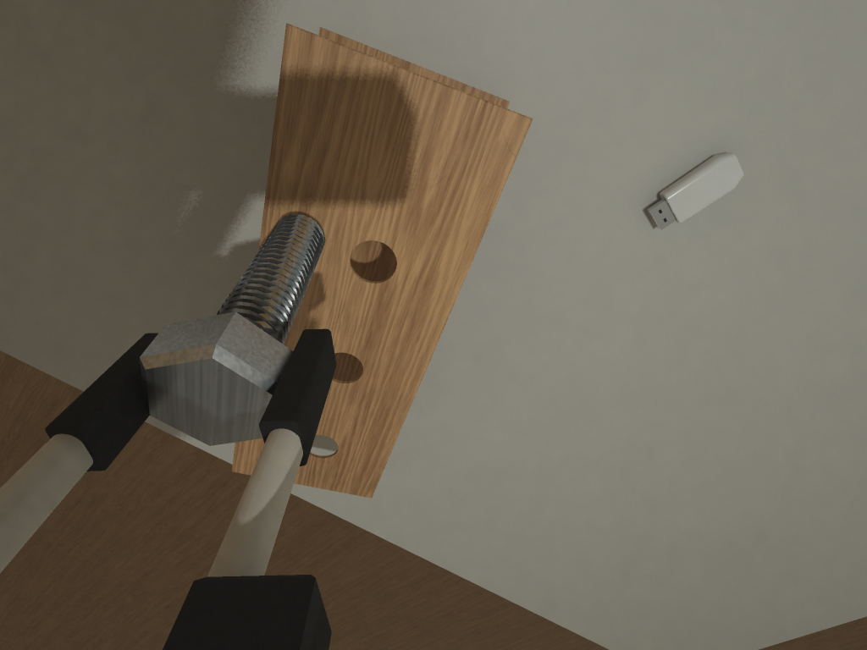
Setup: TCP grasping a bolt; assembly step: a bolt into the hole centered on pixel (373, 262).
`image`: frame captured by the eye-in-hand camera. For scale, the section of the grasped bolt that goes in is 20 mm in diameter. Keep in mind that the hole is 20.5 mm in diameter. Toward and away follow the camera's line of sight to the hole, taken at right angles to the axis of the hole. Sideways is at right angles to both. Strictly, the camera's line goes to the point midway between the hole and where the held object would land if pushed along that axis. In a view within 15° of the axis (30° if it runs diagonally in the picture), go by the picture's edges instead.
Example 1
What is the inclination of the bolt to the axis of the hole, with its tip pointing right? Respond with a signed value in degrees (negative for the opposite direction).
-2

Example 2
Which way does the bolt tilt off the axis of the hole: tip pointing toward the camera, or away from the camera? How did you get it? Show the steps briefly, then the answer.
Tip at (300, 235)
50 mm back along its center line: (262, 308)
If it were straight, that would be at (259, 299)
The difference has a component of 8.0 px away from the camera
At about 2.68 px/mm, that's 8.0 / 2.68 = 3.0 mm
Its rear end leans asin(3.0 / 50) = 3° that way, so its tip points toward the camera
So: toward

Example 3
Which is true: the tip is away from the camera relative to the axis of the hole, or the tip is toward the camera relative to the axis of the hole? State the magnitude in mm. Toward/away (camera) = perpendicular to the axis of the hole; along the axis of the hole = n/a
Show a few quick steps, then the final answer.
Tip at (300, 235), hole at (373, 262)
Gap along the axis ≈ 8.9 mm
Pushed straight in, it lands at (305, 227)
Its miss has a component of 4.2 px toward the camera
Scale that way ≈ 2.13 px/mm
Offset = 4.2 / 2.13 = 2.0 mm
So: toward, 2.0 mm
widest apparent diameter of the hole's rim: 48 px
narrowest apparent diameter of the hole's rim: 42 px
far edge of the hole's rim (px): (364, 281)
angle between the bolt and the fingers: 6°
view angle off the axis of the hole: 26°
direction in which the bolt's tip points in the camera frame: [-0.01, -0.61, 0.79]
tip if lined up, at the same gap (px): (371, 271)
